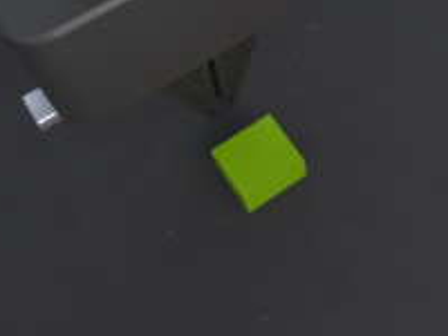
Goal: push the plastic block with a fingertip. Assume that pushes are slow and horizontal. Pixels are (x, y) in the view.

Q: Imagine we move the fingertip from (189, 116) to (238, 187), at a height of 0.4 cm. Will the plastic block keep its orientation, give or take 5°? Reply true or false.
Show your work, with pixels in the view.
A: In the view, it goes mostly down.
The center of mass is at (259, 162). Projected to the push's height, it's at (260, 166).
The push's line passes left of the center of mass.
Pushing down, left of the center of mass, turns it counterclockwise.
Answer: false
